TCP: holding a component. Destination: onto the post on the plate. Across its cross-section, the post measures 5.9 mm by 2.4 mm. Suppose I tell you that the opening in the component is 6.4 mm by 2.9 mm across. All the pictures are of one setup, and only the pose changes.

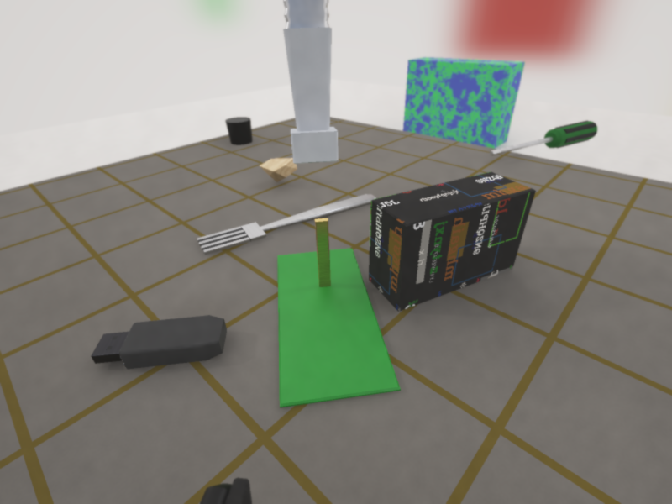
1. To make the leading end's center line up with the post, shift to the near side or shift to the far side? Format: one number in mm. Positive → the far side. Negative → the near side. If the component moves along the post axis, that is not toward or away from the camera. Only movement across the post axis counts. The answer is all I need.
1.1

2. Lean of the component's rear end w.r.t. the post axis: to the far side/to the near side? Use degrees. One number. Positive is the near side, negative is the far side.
-7
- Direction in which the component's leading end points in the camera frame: [0.03, 0.90, 0.43]

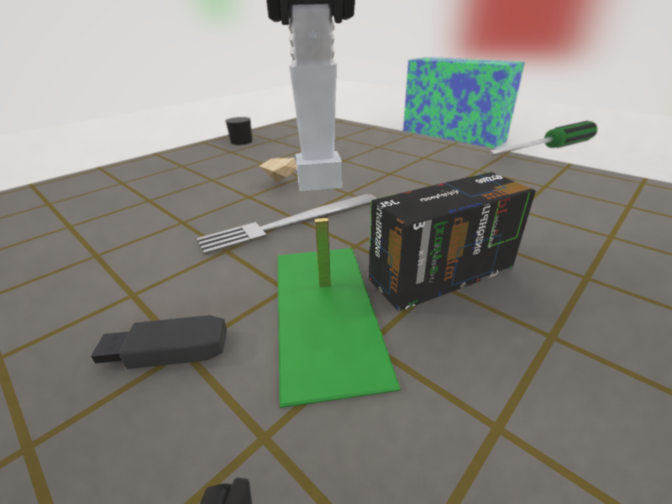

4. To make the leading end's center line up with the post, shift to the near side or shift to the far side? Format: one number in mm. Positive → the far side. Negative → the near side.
0.0

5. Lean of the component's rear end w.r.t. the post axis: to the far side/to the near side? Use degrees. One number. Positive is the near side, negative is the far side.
0
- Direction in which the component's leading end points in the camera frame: [0.03, 0.84, 0.55]

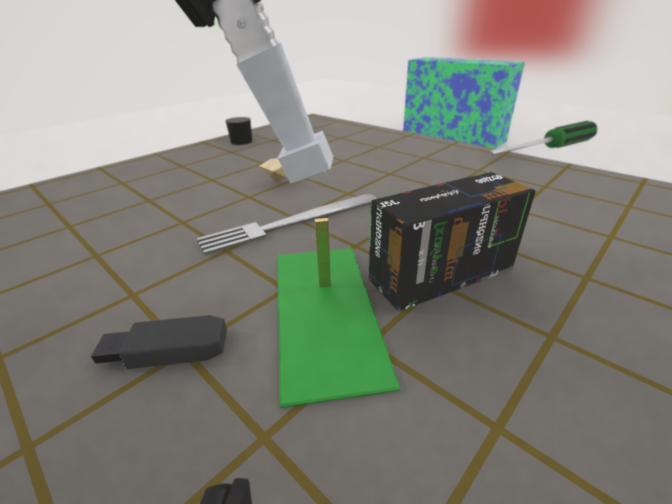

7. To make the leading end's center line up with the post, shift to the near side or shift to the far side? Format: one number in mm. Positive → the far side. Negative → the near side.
2.7

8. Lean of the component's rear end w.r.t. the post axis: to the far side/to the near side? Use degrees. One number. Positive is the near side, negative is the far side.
1
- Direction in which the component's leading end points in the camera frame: [0.37, 0.76, 0.53]
